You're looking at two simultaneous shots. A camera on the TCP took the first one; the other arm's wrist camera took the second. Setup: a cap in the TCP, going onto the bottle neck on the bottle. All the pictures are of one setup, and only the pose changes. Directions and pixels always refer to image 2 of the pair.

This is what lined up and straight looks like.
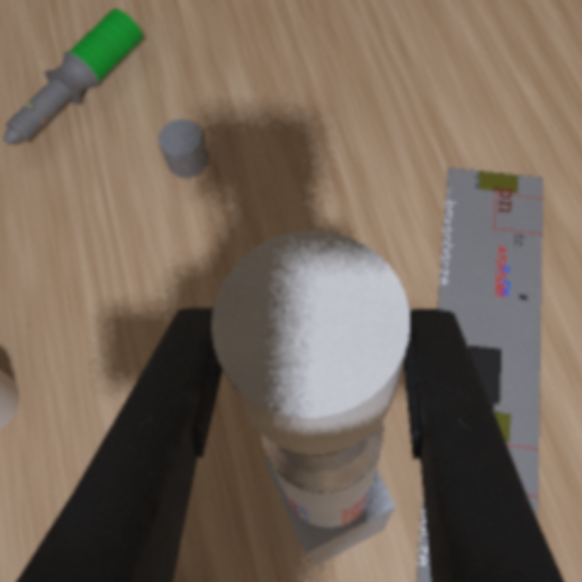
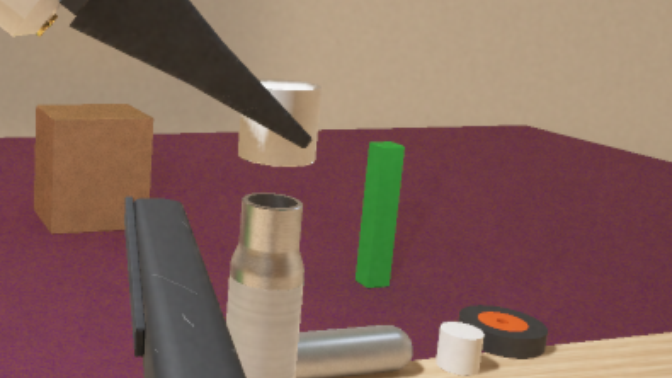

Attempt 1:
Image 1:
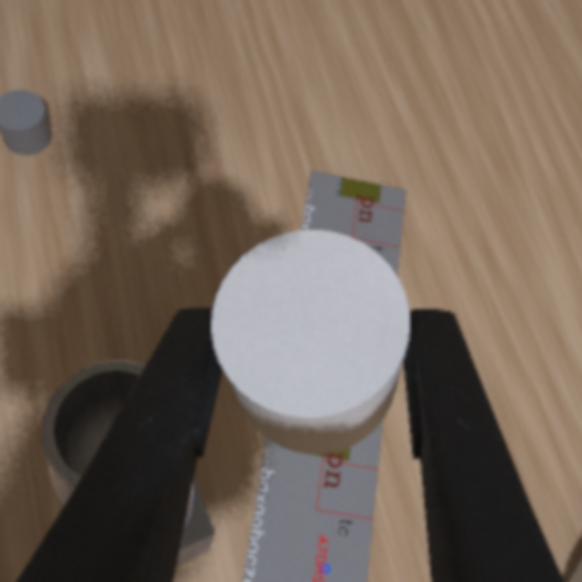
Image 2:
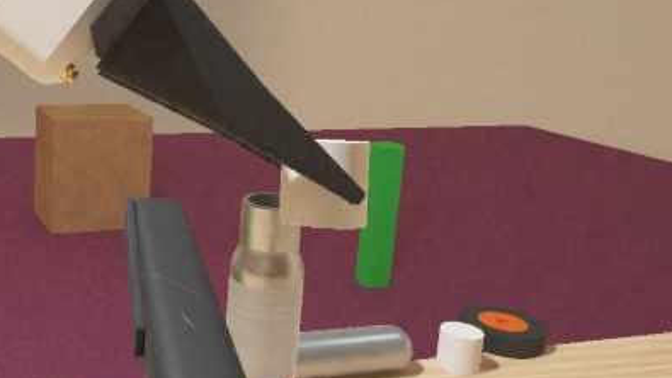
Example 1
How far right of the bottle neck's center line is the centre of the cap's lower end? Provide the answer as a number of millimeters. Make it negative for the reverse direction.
15
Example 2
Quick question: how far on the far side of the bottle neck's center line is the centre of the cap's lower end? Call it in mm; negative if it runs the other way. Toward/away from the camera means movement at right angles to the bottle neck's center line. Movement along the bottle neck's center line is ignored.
-25
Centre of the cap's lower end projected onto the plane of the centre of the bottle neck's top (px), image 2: [321, 230]
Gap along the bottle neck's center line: 2 mm

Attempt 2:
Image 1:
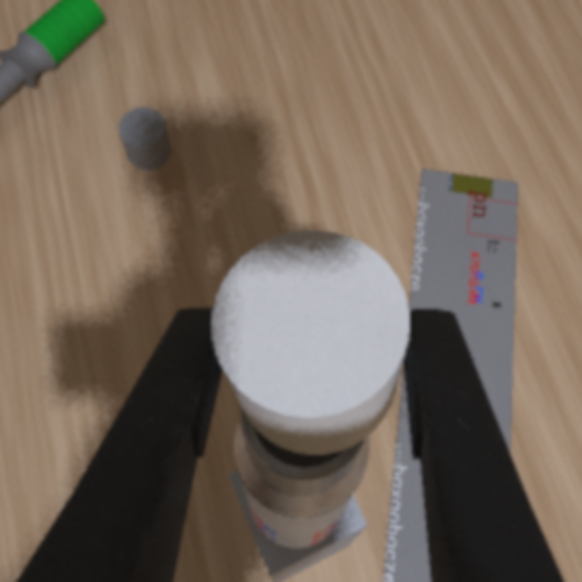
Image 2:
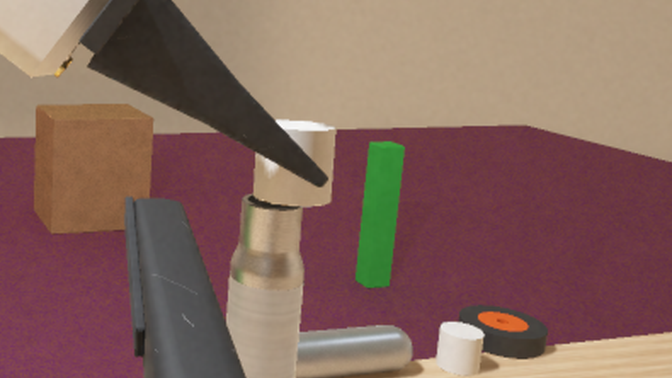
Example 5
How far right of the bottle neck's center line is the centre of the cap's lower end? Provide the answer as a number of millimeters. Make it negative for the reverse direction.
6
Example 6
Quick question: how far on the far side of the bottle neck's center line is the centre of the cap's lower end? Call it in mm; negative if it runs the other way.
0
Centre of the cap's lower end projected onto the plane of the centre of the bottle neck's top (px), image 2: [291, 202]
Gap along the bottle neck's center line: 2 mm

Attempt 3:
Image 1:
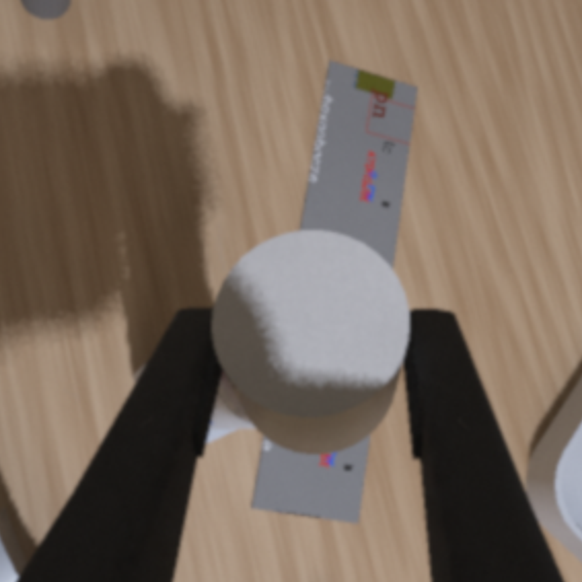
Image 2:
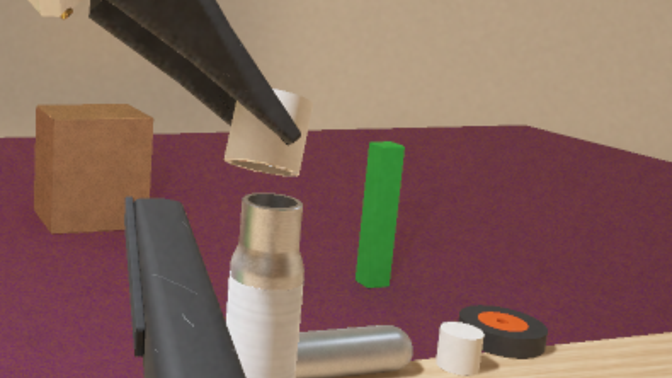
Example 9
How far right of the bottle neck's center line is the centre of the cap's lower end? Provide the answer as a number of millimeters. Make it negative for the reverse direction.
-4
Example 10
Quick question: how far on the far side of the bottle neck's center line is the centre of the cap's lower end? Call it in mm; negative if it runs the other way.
1
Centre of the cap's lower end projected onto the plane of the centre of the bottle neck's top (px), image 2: [258, 198]
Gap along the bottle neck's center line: 10 mm

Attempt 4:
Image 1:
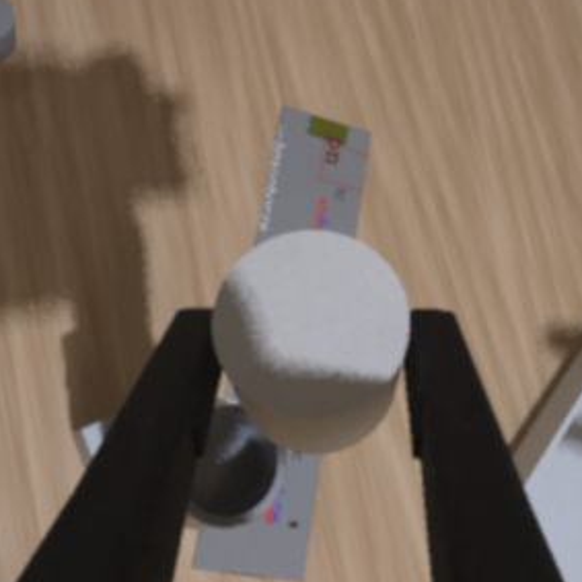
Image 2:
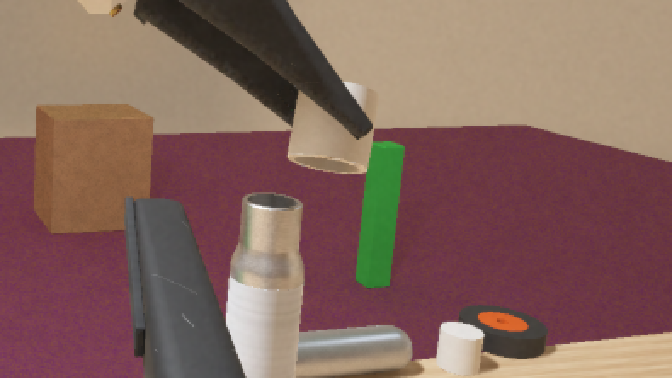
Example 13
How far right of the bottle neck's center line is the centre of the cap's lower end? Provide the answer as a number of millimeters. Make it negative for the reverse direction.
15
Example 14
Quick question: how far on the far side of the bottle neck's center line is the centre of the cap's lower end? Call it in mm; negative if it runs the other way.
-5
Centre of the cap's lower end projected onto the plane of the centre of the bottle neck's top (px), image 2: [322, 210]
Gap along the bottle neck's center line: 14 mm
